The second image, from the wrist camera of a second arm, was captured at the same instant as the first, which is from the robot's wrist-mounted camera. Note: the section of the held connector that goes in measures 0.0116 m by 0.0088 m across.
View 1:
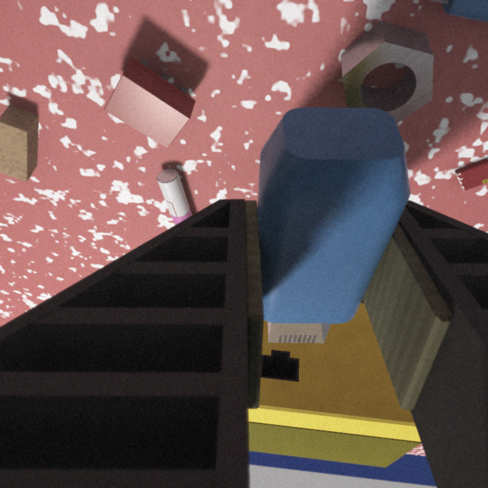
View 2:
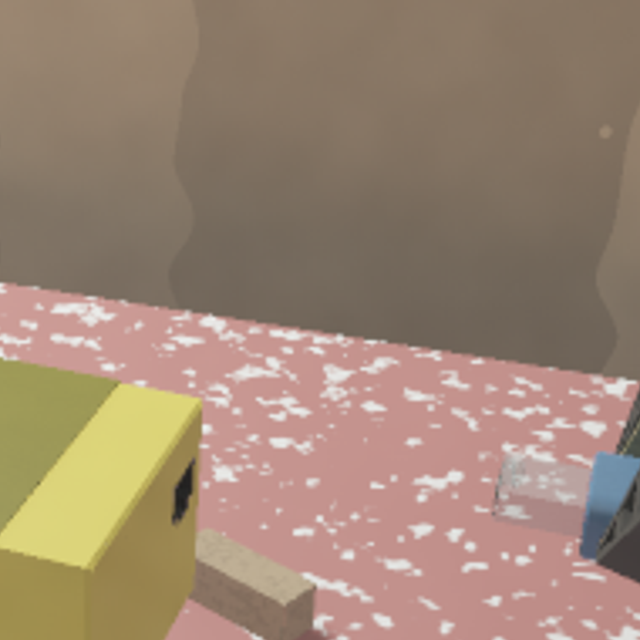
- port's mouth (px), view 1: (279, 367)
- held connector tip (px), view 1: (294, 329)
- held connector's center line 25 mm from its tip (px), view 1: (311, 261)
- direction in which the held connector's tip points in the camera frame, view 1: [-0.01, 0.61, 0.79]
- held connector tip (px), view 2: (498, 485)
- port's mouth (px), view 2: (183, 490)
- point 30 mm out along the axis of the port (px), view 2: (337, 523)
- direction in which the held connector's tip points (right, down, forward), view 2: [-0.92, -0.15, 0.36]
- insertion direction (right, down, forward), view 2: [-0.92, -0.15, 0.36]
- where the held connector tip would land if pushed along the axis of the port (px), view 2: (187, 424)
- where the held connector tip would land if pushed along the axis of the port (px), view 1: (275, 409)
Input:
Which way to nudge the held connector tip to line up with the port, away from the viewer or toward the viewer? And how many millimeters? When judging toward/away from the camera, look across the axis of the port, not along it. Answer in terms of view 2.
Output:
away, 7 mm
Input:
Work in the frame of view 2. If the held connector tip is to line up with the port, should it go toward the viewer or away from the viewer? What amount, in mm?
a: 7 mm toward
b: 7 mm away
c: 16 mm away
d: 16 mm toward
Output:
b
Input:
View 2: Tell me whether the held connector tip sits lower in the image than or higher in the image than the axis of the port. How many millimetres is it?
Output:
higher, 13 mm
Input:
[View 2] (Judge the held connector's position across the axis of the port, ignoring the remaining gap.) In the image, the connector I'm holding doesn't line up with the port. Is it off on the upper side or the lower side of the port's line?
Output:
upper
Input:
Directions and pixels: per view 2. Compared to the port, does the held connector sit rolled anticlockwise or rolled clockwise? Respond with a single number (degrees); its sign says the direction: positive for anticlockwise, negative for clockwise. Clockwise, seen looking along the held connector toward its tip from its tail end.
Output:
6
